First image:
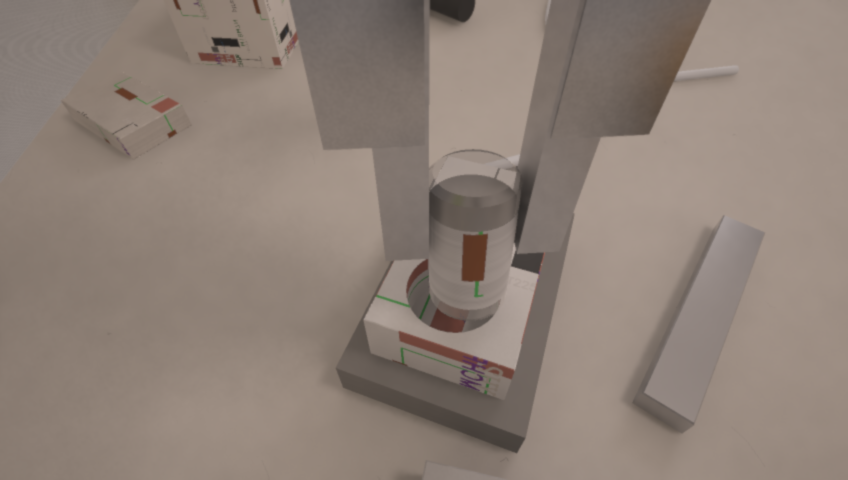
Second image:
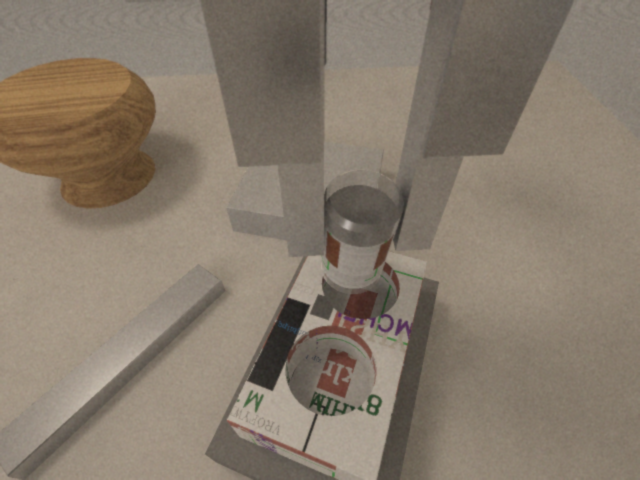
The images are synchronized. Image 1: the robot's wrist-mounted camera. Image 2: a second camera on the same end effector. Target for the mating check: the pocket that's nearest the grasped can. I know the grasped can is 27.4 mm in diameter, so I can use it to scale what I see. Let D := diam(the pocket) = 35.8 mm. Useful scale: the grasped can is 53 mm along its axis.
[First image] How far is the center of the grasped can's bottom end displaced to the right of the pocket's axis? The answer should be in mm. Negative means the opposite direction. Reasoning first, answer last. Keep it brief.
Leading end at (467, 293), pocket at (453, 290)
Gap along the axis ≈ 5.4 mm
Pushed straight in, it lands at (466, 301)
Its miss has a component of 14.0 px right
Scale that way ≈ 2.69 px/mm
Offset = 14.0 / 2.69 = 5.2 mm
Answer: +5.2

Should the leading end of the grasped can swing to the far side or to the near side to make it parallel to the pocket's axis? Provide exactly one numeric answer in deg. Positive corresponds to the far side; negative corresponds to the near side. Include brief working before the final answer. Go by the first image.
Leading end at (467, 293)
50 mm back along its center line: (473, 179)
If it were straight, that would be at (479, 194)
The difference has a component of 15.8 px to the far side
At about 2.48 px/mm, that's 15.8 / 2.48 = 6.4 mm
Its upper end leans asin(6.4 / 50) = 7° that way, so its leading end points to the near side
Answer: +7

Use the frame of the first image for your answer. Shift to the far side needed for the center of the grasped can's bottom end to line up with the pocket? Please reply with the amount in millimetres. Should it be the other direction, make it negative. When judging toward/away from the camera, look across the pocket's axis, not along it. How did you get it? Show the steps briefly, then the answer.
The first image: leading end at (467, 293), pocket at (453, 290)
The second image: leading end at (350, 268), pocket at (360, 283)
Let g be the gap along the axis, d the offset away from the first image's camera, and s the offset to the right in the first image
s ≈ 5.2 mm
In the first image it looks -0.7 mm out along the axis: 0.55 g + 0.84 d - 0.02 s = -0.7
In the second image it looks 6.2 mm out along the axis: 0.54 g - 0.84 d - 0.05 s = 6.2
Solving: g = 5.4 mm, d = -4.2 mm
Answer: +4.2

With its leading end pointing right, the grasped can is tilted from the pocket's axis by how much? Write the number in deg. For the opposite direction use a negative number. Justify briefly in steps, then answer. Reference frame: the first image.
Leading end at (467, 293)
50 mm back along its center line: (473, 179)
If it were straight, that would be at (479, 194)
The difference has a component of 7.3 px left
At about 3.58 px/mm, that's 7.3 / 3.58 = 2.0 mm
Its upper end leans asin(2.0 / 50) = 2° that way, so its leading end points right
Answer: +2
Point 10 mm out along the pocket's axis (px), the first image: (454, 274)
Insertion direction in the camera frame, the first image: [0.01, 0.63, 0.77]
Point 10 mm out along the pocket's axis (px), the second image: (362, 271)
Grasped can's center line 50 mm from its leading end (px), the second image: (363, 201)
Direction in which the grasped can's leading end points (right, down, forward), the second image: [-0.02, 0.53, 0.85]
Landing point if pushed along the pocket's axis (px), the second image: (350, 274)

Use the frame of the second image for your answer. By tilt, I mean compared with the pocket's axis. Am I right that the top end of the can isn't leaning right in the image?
No

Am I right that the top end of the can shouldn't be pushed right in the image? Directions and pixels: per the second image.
Yes

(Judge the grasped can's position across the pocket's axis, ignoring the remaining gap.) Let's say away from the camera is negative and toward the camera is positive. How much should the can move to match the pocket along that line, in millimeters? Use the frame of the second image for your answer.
+4.1 mm

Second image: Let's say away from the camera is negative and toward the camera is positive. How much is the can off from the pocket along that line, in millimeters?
-4.1 mm
